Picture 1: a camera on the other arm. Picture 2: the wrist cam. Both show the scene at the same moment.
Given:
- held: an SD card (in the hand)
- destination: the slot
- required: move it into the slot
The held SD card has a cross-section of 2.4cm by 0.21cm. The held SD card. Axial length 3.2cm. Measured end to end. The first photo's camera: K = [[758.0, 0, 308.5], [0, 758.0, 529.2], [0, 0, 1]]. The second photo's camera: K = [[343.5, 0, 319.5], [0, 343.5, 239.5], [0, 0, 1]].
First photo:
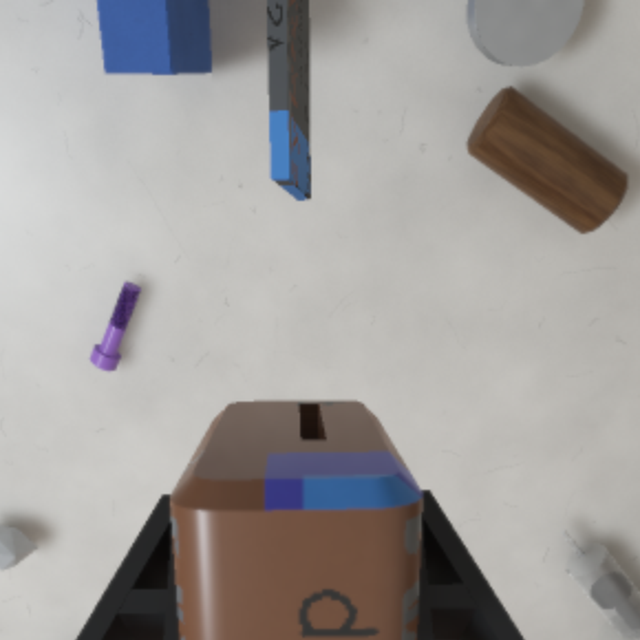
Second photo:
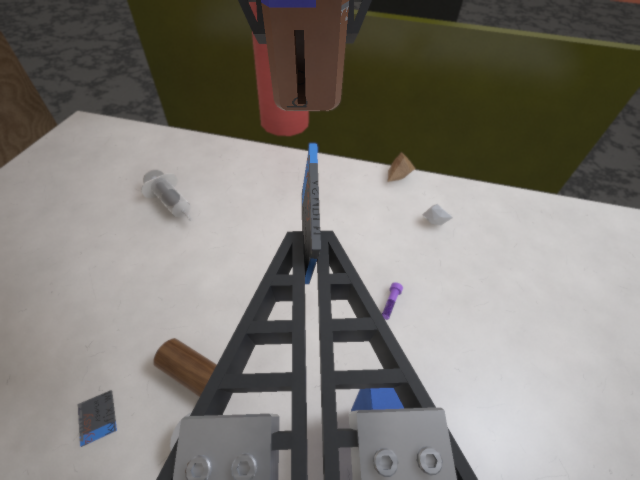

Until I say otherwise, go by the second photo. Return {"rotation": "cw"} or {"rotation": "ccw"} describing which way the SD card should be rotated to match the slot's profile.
{"rotation": "ccw"}
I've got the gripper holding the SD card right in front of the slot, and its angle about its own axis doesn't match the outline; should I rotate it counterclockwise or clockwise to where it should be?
Rotate it 7° counterclockwise.
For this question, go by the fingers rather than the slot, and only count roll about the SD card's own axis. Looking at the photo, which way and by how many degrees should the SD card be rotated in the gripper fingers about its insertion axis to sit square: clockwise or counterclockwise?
counterclockwise, 7°
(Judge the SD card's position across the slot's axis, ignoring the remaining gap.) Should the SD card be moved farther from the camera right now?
No
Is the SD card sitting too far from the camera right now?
Yes
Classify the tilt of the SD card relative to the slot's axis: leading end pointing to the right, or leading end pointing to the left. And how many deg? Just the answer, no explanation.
0 degrees
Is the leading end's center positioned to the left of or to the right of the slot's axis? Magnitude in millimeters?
2 mm right
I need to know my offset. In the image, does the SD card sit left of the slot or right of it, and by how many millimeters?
Right of it, 2 mm
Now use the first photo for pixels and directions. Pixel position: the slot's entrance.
(311, 419)
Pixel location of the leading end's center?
(293, 191)
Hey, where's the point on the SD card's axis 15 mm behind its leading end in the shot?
(291, 55)
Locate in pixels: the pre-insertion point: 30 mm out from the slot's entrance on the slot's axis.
(308, 142)
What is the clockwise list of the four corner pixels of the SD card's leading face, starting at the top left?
(270, 180), (289, 179), (310, 200), (296, 200)
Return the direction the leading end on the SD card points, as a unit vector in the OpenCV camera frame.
[0.01, 0.95, 0.32]
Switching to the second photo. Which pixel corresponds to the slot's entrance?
(300, 70)
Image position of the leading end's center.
(308, 170)
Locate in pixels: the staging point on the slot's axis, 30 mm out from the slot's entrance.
(301, 147)
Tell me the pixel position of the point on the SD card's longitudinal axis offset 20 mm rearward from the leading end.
(309, 228)
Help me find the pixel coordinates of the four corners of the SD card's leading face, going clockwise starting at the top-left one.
(309, 142), (317, 143), (307, 193), (301, 193)
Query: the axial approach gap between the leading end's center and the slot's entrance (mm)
27
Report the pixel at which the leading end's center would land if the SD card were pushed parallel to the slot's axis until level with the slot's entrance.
(307, 107)
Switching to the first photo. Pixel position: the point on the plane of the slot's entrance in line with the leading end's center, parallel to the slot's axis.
(296, 401)
